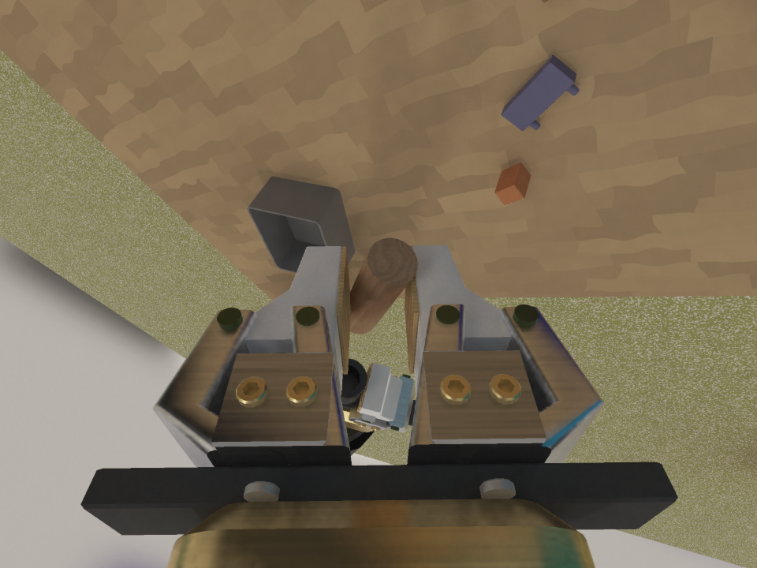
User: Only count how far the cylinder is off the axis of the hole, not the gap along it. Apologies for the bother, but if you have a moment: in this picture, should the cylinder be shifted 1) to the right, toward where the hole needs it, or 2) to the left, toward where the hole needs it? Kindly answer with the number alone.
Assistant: 2

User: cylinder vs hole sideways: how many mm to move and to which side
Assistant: 1.2 mm, left

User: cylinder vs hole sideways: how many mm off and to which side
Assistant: 1.2 mm, right

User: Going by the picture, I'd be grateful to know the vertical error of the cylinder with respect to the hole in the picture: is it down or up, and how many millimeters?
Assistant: Up, 7.4 mm

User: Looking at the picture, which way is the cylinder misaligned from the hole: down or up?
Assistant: Up

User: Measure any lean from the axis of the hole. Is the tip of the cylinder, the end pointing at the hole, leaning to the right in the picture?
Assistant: No

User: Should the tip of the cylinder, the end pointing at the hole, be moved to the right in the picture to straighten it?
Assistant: Yes
